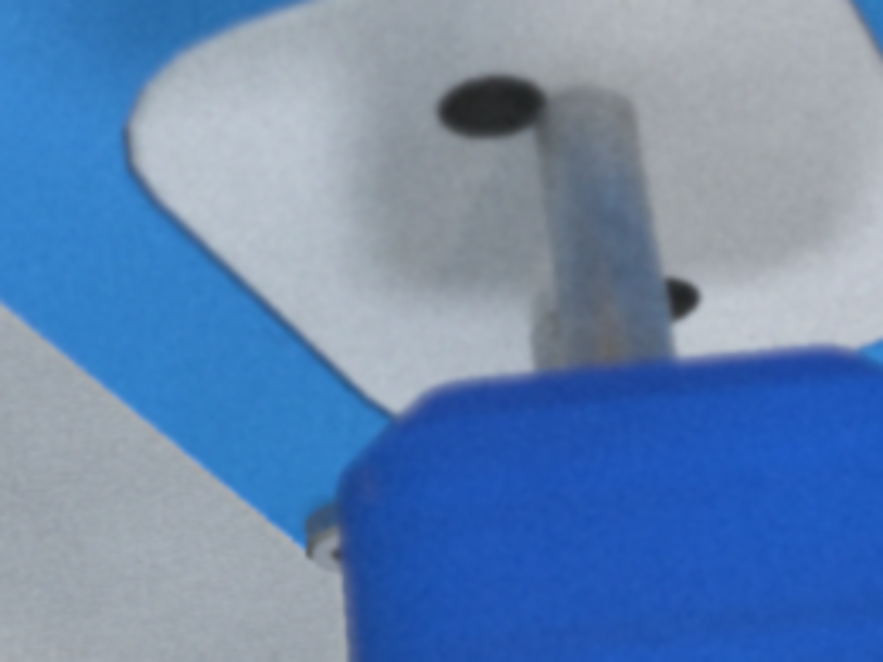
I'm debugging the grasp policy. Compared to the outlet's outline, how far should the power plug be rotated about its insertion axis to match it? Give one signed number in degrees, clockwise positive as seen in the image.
-24°
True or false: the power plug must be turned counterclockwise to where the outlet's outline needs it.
True
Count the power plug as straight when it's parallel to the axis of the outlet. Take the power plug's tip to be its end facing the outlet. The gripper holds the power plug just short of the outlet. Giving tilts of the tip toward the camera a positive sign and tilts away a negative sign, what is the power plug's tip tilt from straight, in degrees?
+2°
